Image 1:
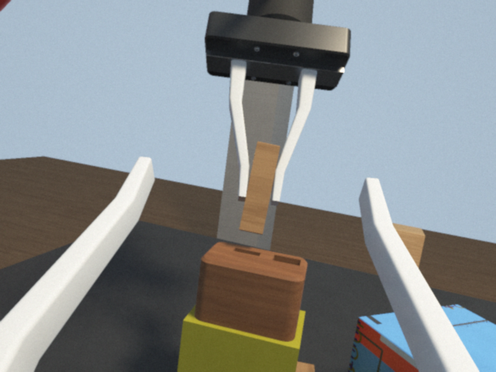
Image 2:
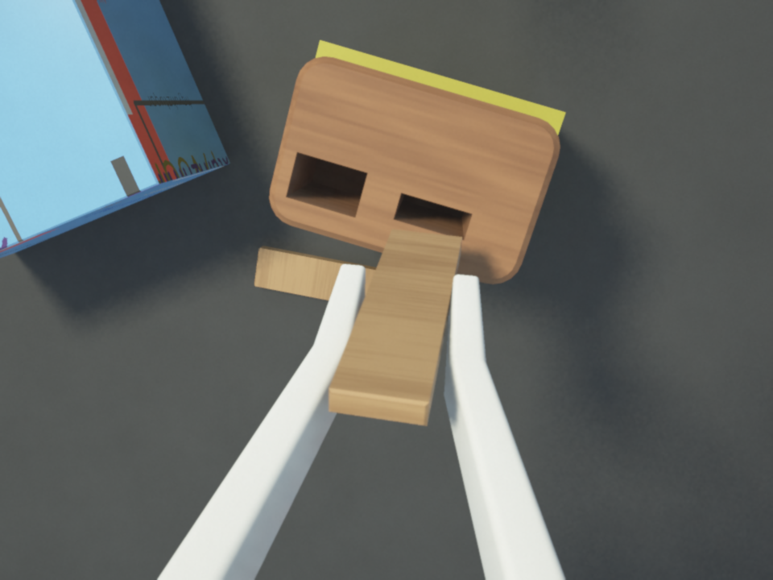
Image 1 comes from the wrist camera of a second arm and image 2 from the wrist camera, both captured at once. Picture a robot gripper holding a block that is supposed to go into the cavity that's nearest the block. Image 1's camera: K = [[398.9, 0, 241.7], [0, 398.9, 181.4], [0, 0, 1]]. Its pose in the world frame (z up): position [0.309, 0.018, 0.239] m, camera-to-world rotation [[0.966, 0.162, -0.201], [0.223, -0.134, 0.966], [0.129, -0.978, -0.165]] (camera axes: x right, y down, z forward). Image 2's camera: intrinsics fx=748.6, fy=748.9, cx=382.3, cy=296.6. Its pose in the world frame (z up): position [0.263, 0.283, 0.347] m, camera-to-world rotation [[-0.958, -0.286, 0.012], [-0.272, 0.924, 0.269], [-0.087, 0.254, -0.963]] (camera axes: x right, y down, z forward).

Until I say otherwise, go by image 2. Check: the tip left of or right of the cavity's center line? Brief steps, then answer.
Tip at (426, 241), cavity at (432, 216)
Gap along the axis ≈ 14.9 mm
Pushed straight in, it lands at (428, 232)
Its miss has a component of 4.4 px left
Scale that way ≈ 3.48 px/mm
Offset = 4.4 / 3.48 = 1.3 mm
Final answer: left
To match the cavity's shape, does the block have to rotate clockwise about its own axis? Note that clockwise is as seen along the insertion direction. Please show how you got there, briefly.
Across its tip, its midline runs from (394, 237) to (459, 245)
Matched to the cavity, that would run from (394, 232) to (458, 251)
So it's rolled about 12° counterclockwise
Final answer: yes
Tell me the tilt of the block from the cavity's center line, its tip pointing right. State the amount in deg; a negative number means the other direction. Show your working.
Tip at (426, 241)
50 mm back along its center line: (396, 342)
If it were straight, that would be at (418, 286)
The difference has a component of 22.1 px left
At about 4.79 px/mm, that's 22.1 / 4.79 = 4.6 mm
Its tail end leans asin(4.6 / 50) = 5° that way, so its tip points right
Final answer: 5
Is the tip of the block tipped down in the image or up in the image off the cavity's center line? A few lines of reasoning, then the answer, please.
Tip at (426, 241)
50 mm back along its center line: (396, 342)
If it were straight, that would be at (418, 286)
The difference has a component of 59.7 px down in the image
At about 4.61 px/mm, that's 59.7 / 4.61 = 13.0 mm
Its tail end leans asin(13.0 / 50) = 15° that way, so its tip points up in the image
Final answer: up
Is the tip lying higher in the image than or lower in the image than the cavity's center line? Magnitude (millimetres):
lower, 4.5 mm
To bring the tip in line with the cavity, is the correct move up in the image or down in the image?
up
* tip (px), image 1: (250, 232)
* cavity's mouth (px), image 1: (246, 251)
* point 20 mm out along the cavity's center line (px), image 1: (250, 227)
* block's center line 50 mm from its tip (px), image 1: (263, 171)
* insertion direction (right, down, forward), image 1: [-0.13, 0.98, 0.17]
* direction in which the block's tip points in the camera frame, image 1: [-0.20, 0.97, -0.10]
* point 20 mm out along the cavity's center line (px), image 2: (430, 228)
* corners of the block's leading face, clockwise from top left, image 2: (394, 230), (460, 237), (458, 252), (393, 245)
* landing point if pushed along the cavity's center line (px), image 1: (248, 250)
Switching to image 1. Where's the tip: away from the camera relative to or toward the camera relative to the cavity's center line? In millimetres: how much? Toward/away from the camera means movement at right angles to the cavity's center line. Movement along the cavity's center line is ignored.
away, 4.6 mm
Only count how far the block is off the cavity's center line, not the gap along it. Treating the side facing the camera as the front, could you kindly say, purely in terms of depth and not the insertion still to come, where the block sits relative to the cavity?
Behind it
